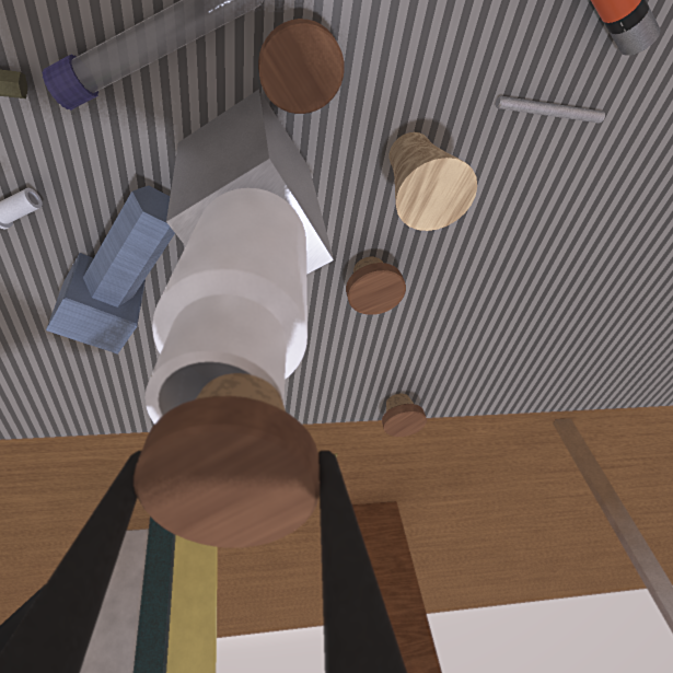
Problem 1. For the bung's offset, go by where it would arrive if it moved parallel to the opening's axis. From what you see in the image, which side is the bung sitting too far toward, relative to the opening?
The right
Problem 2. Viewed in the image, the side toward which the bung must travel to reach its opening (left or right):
Left
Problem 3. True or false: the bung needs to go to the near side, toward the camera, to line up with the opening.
False
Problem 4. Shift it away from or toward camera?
Away
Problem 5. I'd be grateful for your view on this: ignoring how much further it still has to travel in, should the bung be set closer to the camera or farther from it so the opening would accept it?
farther
